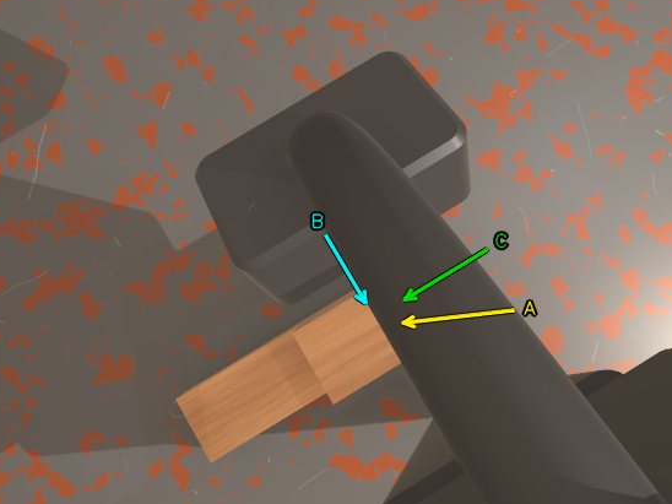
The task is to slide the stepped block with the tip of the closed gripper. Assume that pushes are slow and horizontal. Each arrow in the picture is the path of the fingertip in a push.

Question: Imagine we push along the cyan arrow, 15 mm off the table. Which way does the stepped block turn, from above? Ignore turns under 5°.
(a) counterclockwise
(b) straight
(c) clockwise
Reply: c
